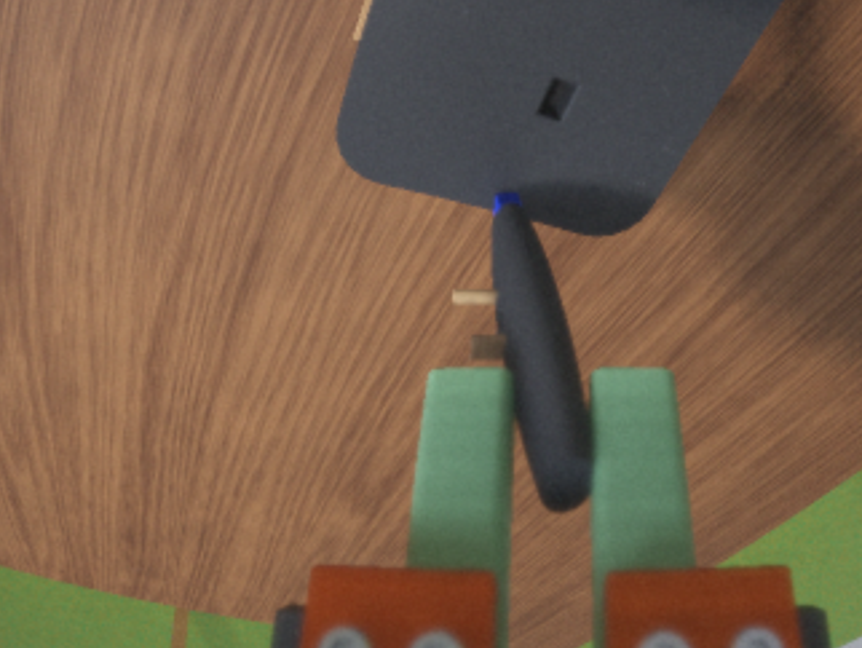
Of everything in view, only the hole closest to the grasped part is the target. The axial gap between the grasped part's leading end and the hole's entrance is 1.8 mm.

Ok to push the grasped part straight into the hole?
No. Tilt the grasped part's rear end 2° left and 4° farther from the camera, pivoting on its leading end. Roll it 14° clockwise, as seen from its rear end. Move the grasped part 12.7 mm right and 17.2 mm closer to the camera. Then guide it straight in.
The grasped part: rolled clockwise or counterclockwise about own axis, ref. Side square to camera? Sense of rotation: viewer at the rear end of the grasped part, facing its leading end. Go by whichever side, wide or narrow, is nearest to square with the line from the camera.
clockwise
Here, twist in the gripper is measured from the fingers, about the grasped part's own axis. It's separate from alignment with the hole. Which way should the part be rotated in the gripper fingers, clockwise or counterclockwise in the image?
Counterclockwise
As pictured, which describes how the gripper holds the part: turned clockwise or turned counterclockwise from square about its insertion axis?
It's held turned clockwise from square.
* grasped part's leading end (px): (505, 208)
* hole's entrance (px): (557, 100)
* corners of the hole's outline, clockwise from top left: (554, 78), (578, 87), (561, 122), (537, 114)
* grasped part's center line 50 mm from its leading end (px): (551, 415)
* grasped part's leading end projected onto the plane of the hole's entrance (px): (504, 202)
